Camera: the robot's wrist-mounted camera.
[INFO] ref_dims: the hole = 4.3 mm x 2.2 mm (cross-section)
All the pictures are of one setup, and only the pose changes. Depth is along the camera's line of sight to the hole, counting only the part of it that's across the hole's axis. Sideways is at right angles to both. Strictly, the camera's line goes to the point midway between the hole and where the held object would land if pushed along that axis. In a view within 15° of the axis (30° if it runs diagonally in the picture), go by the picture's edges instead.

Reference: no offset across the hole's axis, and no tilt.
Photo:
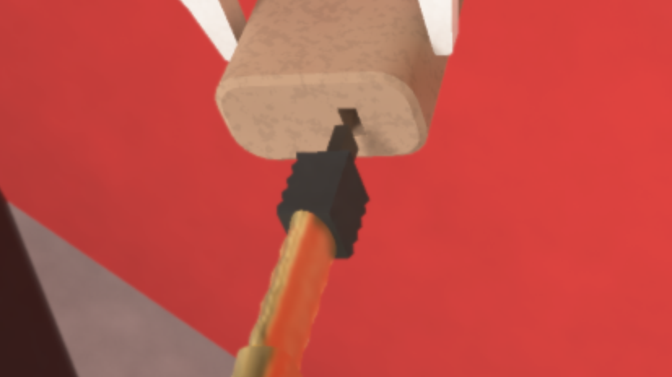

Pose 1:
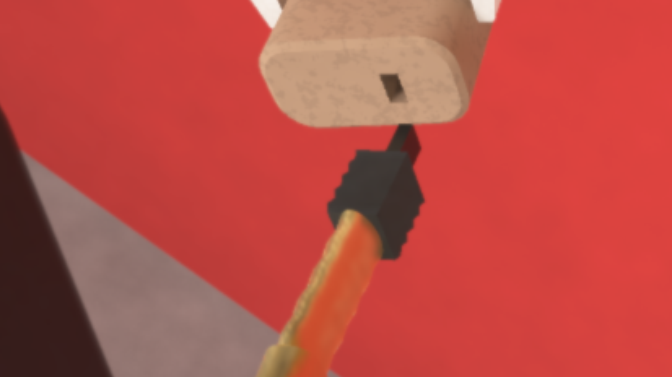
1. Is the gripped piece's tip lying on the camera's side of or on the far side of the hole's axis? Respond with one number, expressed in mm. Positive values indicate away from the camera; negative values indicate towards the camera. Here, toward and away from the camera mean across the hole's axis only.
2
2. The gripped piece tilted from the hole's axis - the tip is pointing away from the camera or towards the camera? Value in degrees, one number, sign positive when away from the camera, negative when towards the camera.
-3
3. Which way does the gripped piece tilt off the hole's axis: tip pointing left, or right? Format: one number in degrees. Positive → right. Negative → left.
5
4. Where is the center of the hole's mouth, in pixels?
[393, 89]
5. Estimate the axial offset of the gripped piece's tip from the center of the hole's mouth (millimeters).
5 mm

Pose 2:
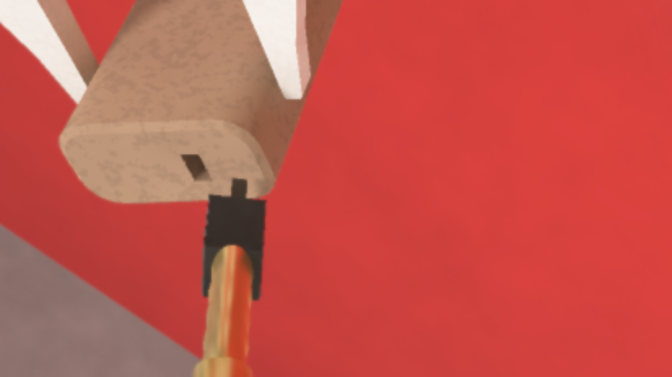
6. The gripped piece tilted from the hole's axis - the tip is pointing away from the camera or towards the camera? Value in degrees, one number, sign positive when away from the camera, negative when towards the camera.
15
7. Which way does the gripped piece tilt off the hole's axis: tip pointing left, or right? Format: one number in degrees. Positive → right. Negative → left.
-8
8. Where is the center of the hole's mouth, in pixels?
[196, 168]
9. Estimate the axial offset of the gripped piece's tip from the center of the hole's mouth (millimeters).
3 mm

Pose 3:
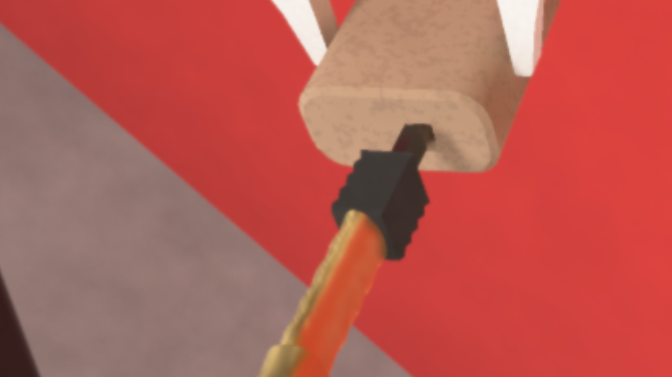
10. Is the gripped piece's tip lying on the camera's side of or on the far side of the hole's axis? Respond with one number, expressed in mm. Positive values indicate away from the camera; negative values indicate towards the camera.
-2
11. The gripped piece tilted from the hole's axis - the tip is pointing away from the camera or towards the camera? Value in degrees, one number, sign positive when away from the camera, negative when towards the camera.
-1
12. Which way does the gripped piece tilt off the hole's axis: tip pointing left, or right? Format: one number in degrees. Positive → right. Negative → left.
1
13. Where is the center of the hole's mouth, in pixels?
[426, 137]
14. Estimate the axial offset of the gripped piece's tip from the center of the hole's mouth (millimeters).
3 mm

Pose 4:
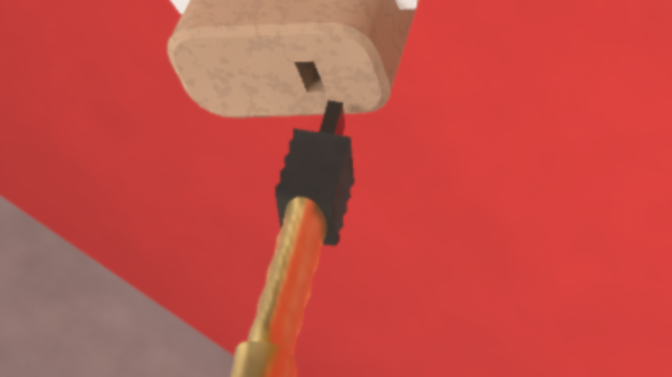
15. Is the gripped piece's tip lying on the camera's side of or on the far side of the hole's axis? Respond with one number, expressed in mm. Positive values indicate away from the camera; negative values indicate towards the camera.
2
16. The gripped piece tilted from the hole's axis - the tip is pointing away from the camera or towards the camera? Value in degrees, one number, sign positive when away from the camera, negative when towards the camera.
-4
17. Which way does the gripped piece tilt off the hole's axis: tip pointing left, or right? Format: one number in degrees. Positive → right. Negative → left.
-2
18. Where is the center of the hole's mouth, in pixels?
[310, 77]
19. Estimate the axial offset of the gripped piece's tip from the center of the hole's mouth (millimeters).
2 mm

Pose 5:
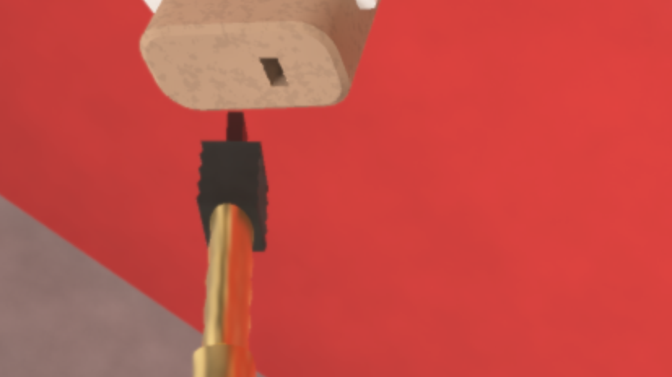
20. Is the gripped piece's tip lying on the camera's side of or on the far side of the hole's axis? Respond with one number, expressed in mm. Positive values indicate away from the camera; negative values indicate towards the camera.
-1
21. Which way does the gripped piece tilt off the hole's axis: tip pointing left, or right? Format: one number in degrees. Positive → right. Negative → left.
-12
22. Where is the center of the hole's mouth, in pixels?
[274, 72]
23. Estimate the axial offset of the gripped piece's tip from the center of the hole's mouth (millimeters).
12 mm
